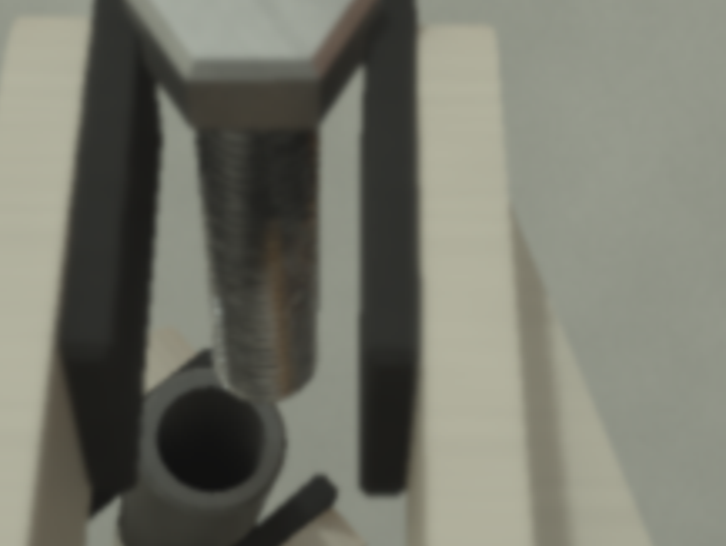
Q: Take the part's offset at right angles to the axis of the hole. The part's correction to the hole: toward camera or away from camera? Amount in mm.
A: Toward camera, 2 mm.
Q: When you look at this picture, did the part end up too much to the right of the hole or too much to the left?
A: right
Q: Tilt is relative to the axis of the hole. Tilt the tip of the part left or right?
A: Left
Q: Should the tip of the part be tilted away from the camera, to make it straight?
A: Yes
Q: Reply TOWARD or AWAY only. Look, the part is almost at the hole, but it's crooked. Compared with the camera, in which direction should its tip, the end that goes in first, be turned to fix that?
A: AWAY
